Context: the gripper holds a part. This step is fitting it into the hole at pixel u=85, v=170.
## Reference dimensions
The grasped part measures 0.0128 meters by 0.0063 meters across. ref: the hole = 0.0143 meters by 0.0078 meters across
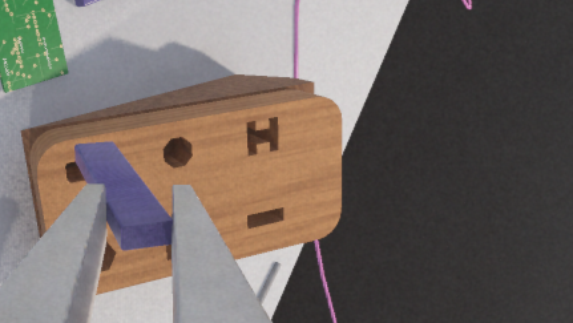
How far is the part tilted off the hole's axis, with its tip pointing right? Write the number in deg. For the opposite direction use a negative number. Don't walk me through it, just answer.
0.9
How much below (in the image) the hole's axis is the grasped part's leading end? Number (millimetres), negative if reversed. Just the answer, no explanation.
-13.7
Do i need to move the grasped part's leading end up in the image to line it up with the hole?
No
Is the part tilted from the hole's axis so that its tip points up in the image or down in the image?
Up
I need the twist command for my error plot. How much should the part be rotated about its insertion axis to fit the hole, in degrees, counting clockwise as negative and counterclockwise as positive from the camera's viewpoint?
5.4°
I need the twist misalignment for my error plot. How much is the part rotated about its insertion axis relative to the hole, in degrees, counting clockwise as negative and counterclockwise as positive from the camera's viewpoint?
-5.4°
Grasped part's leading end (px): (94, 151)
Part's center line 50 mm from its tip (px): (136, 217)
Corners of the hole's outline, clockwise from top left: (64, 163), (102, 156), (104, 176), (67, 183)
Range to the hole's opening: 21.2 cm
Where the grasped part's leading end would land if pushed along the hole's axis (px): (78, 134)
